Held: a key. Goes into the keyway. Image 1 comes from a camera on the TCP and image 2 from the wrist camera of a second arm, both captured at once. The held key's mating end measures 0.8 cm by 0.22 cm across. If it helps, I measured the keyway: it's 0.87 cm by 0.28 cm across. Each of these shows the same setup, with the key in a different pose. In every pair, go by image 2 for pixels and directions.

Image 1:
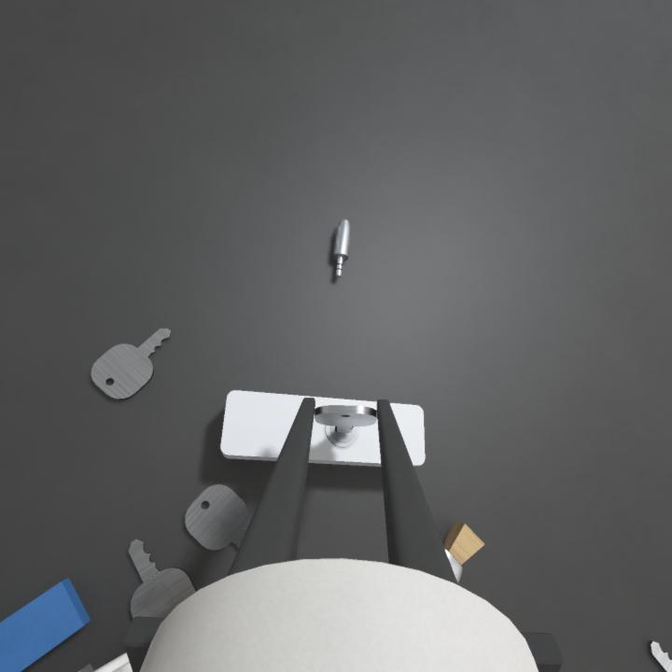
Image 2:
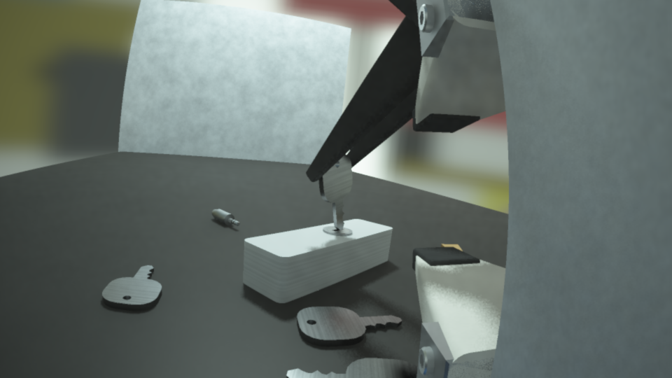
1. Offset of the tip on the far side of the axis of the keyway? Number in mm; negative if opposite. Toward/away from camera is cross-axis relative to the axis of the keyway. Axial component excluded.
0.3

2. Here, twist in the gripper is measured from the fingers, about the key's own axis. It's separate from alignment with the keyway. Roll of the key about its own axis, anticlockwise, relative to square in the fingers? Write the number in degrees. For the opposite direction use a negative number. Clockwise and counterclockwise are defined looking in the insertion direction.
0

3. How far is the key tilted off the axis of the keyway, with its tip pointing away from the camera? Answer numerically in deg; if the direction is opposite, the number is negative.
9

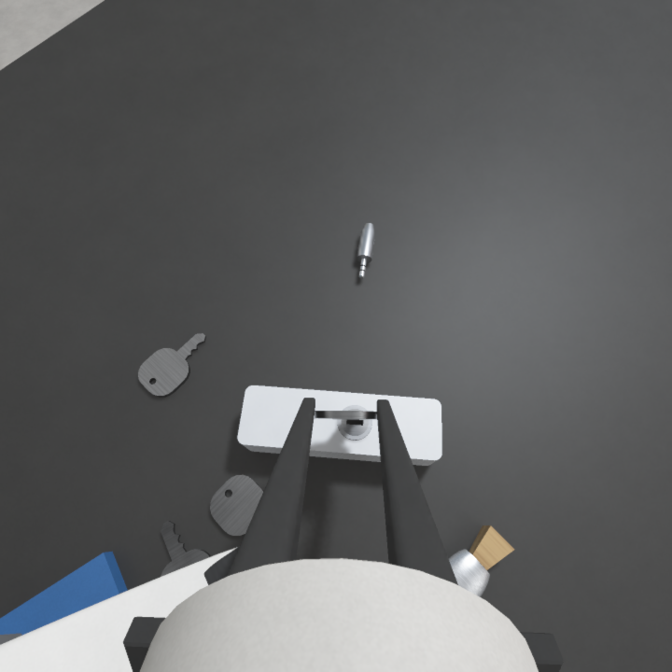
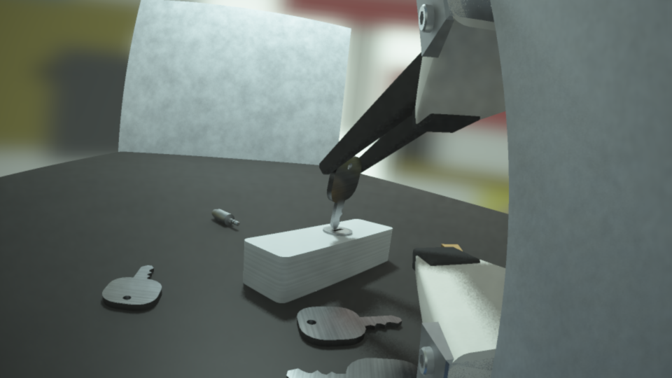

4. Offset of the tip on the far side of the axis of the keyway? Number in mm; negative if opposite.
1.4

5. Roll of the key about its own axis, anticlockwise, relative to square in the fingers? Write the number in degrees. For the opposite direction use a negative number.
1

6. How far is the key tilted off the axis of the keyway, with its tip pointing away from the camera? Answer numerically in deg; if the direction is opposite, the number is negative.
13

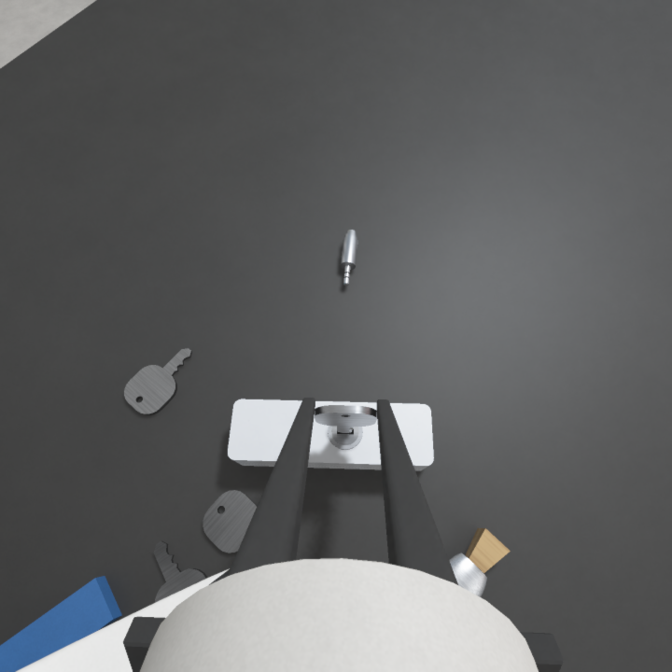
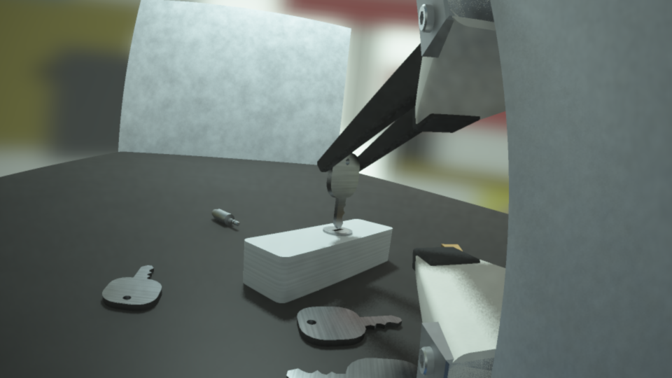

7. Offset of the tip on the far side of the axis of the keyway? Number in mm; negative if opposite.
0.0

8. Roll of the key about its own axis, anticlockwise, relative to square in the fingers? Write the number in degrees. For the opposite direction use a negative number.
0

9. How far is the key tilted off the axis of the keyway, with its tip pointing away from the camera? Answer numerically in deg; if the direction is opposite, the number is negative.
0

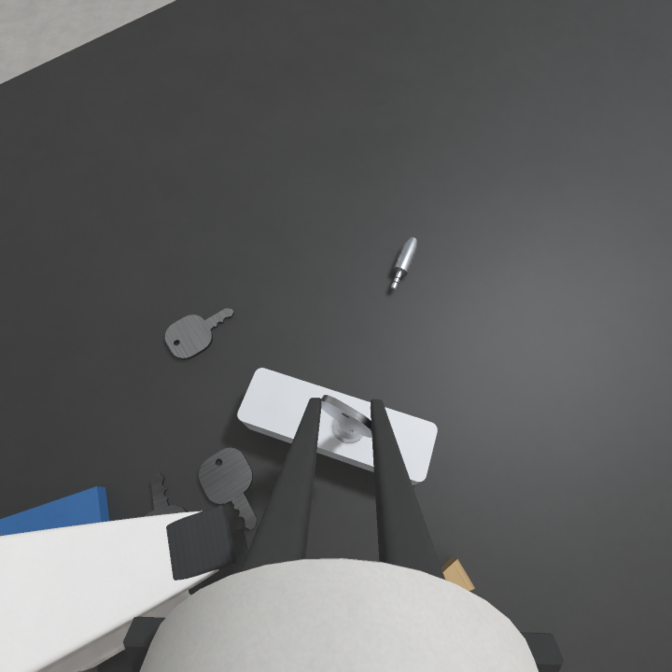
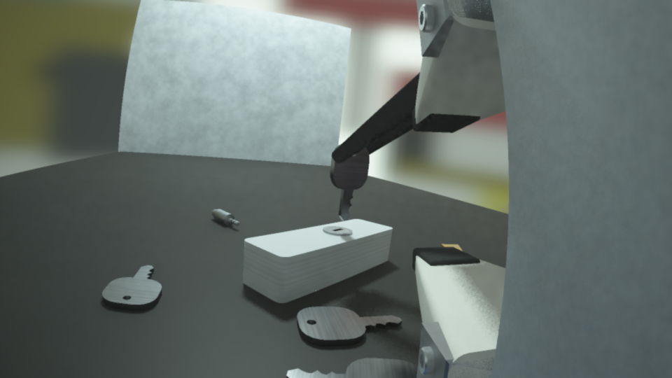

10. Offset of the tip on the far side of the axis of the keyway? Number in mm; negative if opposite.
-2.3

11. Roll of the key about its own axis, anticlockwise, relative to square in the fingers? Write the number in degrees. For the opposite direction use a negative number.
-30

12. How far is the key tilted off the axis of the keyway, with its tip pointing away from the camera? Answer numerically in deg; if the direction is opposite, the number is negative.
0
